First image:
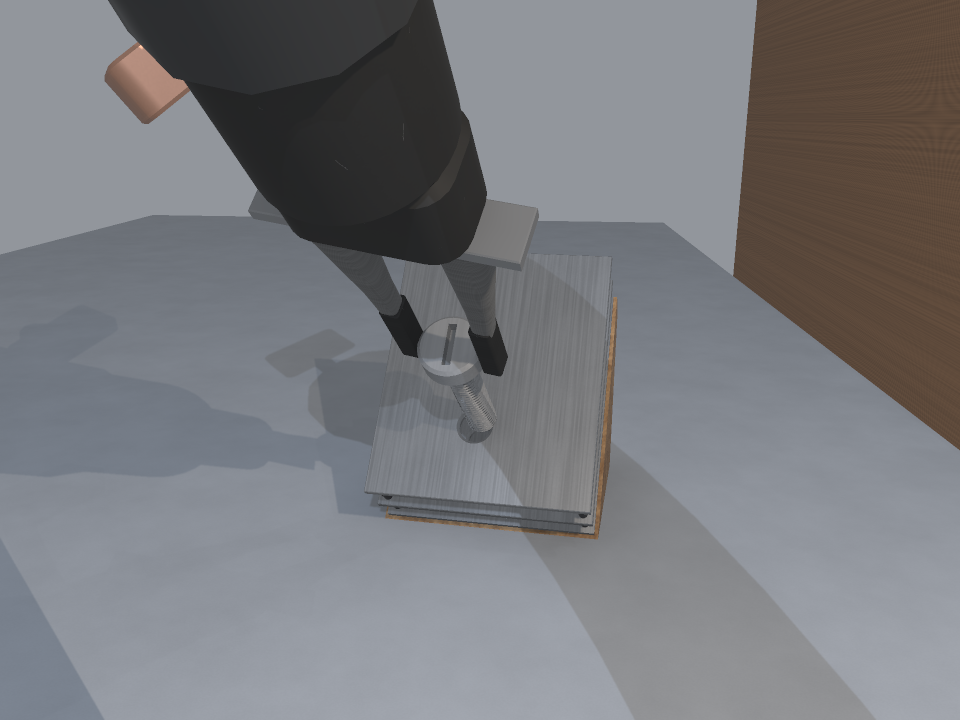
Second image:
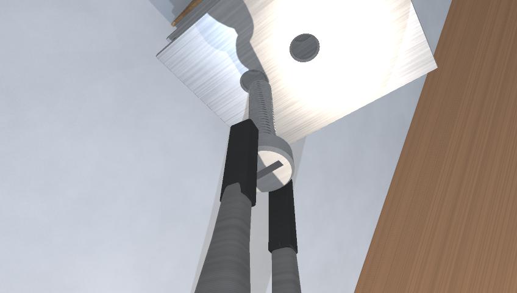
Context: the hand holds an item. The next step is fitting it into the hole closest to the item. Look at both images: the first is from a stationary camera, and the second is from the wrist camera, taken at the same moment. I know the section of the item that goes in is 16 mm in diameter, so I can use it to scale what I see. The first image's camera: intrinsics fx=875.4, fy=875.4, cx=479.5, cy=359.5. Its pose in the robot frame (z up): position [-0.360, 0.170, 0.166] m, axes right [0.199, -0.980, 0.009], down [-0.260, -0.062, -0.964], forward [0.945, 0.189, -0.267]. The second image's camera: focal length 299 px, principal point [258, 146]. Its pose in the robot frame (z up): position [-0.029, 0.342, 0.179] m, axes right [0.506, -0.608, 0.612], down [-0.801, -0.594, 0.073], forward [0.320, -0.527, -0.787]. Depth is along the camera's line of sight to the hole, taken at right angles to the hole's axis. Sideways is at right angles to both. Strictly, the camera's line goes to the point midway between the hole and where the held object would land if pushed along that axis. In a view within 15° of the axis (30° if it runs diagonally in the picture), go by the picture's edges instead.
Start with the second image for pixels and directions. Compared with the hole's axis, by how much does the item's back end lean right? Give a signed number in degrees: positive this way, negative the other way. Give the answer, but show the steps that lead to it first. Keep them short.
Tip at [260, 89]
50 mm back along its center line: [261, 131]
If it were straight, that would be at [258, 136]
The difference has a component of 3.0 px right
At about 1.75 px/mm, that's 3.0 / 1.75 = 1.7 mm
Its back end leans asin(1.7 / 50) = 2° that way, so its tip points left
Final answer: +2
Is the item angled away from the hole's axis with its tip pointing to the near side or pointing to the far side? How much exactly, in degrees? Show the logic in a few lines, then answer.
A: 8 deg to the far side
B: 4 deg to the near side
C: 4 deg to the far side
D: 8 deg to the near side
If it were straight, the item would be seen about 32° from end-on
It's seen about 28° from end-on
Its back end leans 32 - 28 = 4° to the near side, so its tip points to the far side
Final answer: C
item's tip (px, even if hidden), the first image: [482, 419]
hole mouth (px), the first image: [474, 426]
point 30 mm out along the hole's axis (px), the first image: [465, 407]
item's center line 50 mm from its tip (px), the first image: [464, 377]
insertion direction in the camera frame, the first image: [0.15, 0.38, 0.91]
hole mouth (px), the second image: [253, 82]
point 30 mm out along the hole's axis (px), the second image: [252, 106]
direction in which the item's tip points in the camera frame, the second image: [-0.01, -0.62, 0.78]
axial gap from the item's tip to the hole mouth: 5.7 mm
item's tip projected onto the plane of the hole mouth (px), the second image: [260, 85]
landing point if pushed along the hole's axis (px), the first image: [483, 422]
